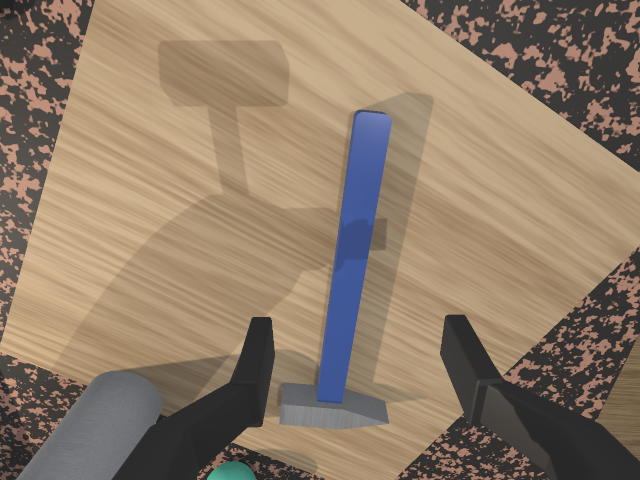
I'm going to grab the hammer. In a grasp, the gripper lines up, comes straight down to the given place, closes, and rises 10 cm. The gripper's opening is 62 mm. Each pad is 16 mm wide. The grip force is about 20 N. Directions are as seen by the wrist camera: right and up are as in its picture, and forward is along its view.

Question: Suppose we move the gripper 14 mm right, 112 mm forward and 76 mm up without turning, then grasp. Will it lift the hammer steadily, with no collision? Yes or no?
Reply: No

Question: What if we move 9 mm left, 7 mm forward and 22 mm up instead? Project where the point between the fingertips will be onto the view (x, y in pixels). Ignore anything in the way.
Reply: (333, 273)

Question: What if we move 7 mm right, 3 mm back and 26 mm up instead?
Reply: (376, 266)
